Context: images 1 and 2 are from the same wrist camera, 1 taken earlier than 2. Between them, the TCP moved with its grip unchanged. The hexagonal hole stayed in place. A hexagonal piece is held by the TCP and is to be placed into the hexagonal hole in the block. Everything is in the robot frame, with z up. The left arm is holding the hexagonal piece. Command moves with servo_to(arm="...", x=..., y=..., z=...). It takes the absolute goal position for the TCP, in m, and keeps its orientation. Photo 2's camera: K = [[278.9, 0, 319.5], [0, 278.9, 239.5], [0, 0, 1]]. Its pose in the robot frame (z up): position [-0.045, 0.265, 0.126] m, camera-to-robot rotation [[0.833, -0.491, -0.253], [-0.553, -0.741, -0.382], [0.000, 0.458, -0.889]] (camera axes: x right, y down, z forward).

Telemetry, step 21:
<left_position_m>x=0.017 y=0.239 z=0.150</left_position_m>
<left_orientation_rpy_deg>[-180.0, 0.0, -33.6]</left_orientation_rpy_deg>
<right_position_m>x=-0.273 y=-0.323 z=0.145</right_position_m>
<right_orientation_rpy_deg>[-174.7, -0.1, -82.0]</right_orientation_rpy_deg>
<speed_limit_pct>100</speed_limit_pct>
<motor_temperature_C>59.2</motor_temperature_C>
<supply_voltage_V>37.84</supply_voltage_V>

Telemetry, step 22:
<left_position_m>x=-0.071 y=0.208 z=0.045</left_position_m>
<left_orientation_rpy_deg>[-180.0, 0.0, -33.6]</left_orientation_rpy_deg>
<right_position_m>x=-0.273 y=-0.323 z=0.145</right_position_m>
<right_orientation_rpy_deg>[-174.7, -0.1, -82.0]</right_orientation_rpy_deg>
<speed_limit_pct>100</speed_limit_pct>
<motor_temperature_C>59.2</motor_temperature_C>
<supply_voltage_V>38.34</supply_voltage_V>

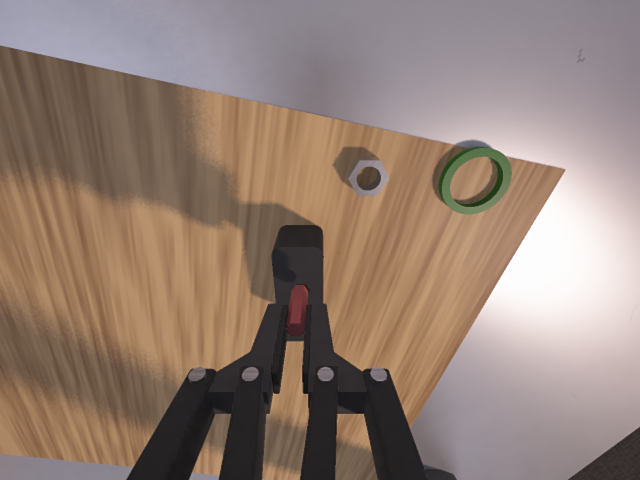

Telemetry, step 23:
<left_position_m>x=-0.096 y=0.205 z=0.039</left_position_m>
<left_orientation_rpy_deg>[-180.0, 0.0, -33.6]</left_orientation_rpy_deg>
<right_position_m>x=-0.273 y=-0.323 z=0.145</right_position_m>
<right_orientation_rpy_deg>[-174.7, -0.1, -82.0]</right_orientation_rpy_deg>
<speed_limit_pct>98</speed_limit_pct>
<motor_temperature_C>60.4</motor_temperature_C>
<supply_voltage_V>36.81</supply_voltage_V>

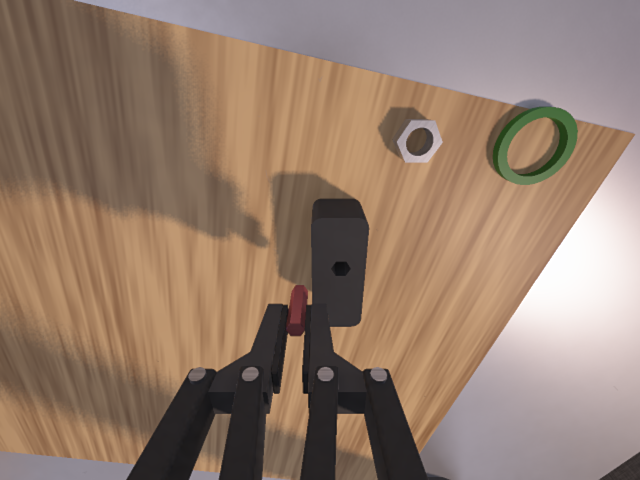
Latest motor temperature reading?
60.4 C
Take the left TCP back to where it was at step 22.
servo_to(arm="left", x=-0.071, y=0.208, z=0.045)
